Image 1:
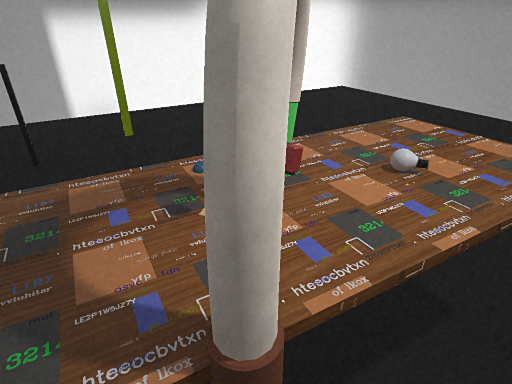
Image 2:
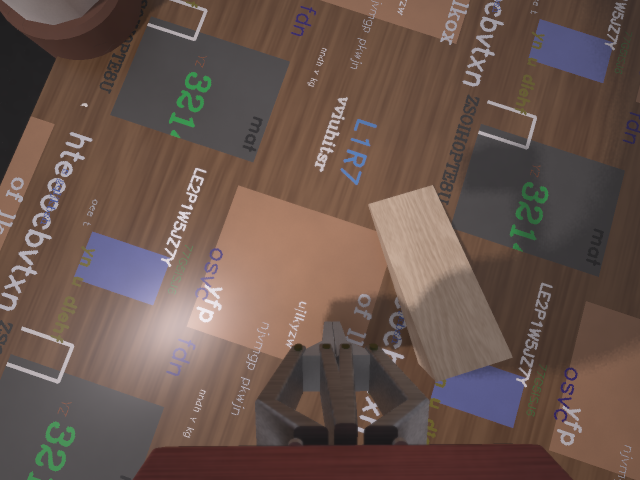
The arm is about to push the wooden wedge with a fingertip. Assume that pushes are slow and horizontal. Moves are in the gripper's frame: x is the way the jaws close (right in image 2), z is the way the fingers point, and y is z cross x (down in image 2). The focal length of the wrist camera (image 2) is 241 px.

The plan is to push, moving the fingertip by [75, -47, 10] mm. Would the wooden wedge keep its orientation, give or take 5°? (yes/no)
no

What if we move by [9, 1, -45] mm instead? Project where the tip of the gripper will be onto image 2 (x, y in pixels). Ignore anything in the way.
[355, 385]
